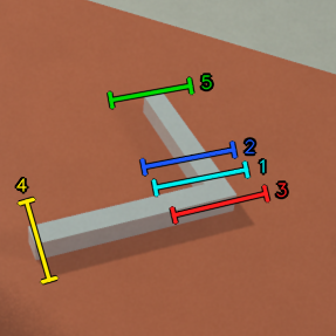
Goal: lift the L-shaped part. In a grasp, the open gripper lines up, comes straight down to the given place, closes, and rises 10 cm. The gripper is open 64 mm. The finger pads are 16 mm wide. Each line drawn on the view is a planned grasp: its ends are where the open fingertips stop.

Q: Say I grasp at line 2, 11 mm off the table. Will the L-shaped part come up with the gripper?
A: Yes.
